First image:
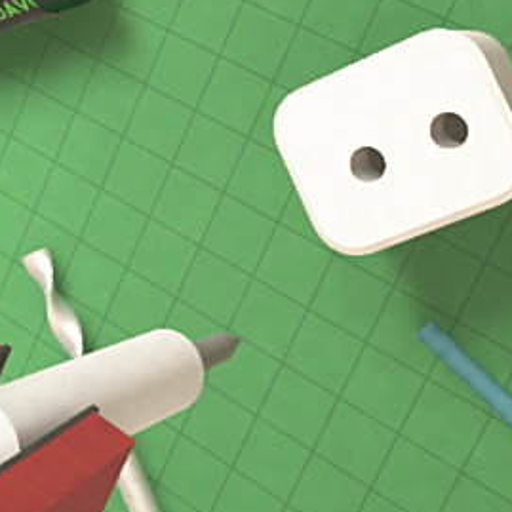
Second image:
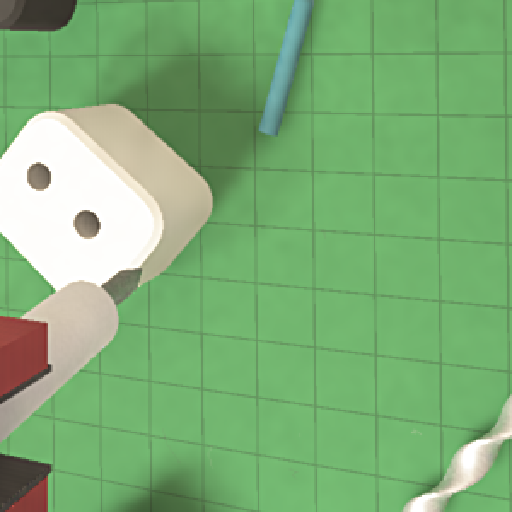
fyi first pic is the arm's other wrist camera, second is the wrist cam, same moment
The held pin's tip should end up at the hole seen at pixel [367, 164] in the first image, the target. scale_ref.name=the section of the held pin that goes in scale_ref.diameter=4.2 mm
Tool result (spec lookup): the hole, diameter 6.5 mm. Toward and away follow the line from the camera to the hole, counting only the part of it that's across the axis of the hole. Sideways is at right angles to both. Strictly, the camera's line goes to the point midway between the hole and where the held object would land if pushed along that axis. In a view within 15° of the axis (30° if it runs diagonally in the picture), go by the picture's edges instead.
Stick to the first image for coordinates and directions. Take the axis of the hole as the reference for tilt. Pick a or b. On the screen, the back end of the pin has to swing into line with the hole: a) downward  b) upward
a
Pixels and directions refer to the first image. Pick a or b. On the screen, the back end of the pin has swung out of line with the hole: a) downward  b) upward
b
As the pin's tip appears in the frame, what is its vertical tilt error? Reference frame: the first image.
Tip tilted down
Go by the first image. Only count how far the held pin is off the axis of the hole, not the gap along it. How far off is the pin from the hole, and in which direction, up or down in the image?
13.4 mm down
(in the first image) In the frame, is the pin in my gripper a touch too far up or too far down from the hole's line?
down
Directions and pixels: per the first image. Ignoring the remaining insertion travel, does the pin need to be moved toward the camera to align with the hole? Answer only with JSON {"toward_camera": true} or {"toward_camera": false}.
{"toward_camera": true}
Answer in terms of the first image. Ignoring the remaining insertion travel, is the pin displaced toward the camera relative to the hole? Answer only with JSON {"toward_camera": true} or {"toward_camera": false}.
{"toward_camera": false}
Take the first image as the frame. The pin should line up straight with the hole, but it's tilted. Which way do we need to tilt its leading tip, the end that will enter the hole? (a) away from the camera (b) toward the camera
a
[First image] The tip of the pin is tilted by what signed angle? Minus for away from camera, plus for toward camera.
+3°
